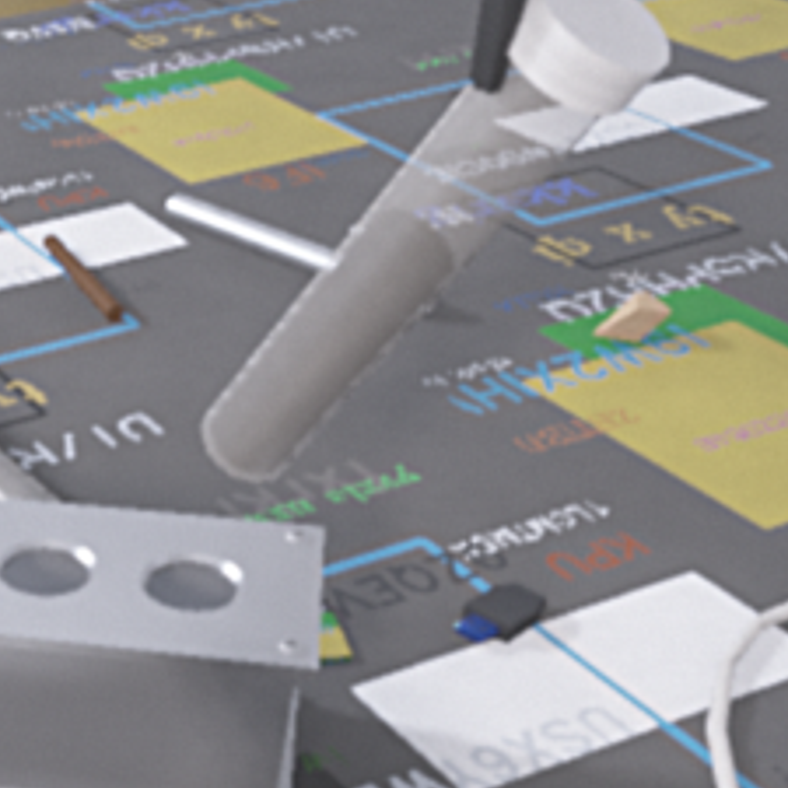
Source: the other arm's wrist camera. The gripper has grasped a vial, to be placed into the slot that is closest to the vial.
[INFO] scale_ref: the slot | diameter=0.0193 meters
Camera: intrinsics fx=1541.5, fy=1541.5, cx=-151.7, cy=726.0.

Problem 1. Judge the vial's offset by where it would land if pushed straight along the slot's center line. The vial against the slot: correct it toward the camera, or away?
toward the camera

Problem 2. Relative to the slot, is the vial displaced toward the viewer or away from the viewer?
Away from the viewer

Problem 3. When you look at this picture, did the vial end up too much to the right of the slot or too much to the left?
right

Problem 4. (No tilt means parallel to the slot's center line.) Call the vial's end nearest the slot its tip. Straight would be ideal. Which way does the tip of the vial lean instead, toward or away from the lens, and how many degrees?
Away from the lens, 14°

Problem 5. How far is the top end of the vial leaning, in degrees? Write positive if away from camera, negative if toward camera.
-14°

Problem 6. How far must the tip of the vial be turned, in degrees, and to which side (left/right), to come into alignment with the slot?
25 degrees, right
